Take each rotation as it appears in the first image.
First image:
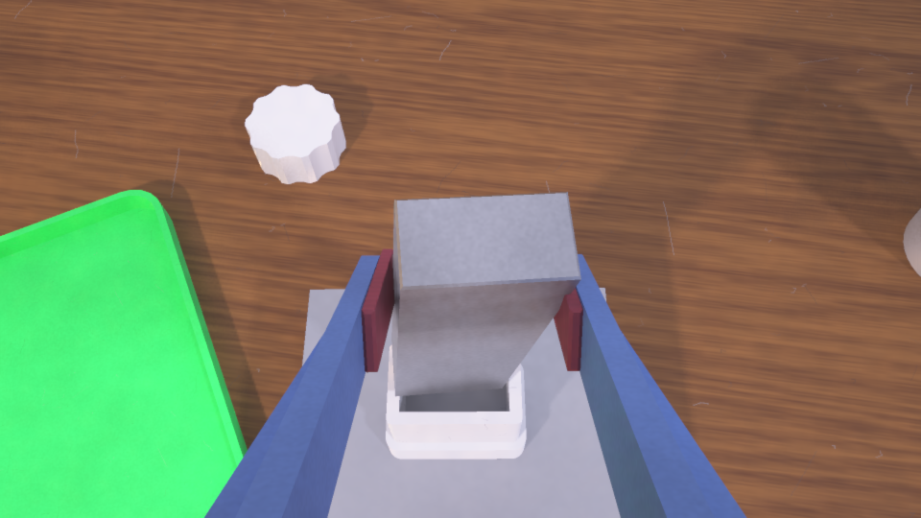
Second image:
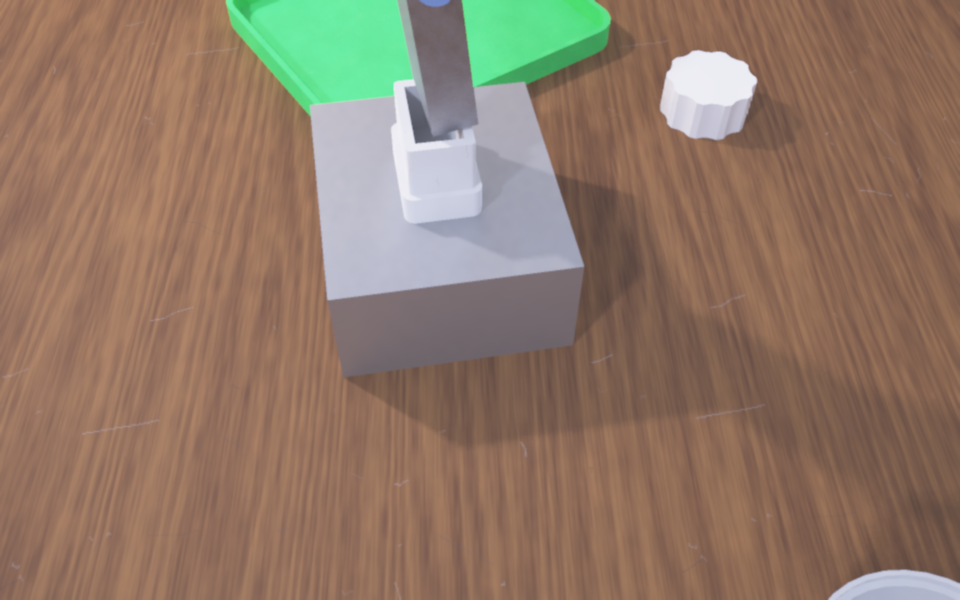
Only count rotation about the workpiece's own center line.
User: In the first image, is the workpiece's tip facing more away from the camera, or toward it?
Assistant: away
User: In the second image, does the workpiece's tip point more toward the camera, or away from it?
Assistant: away
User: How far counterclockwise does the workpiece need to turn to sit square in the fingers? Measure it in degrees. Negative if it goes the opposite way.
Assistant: -5
